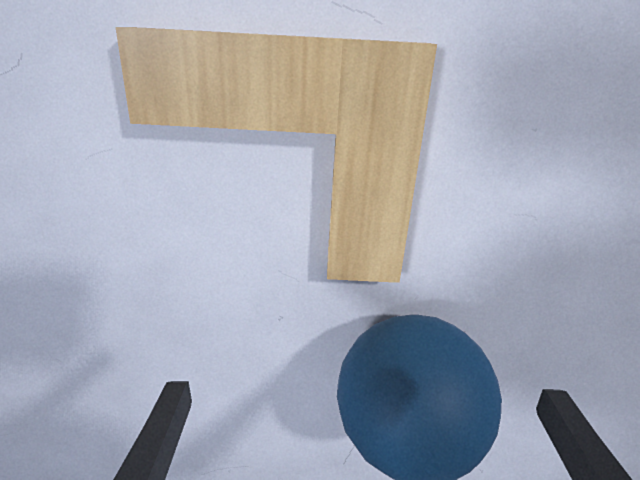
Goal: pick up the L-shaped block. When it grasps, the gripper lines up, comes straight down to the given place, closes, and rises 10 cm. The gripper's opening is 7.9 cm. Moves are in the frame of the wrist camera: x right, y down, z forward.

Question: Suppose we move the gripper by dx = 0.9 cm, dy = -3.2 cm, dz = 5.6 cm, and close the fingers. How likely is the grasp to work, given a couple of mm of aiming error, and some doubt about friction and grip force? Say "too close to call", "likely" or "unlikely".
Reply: unlikely

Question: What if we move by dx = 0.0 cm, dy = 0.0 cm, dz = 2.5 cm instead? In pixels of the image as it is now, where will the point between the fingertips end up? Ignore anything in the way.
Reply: [355, 363]

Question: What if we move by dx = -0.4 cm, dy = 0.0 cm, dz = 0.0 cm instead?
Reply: [348, 394]
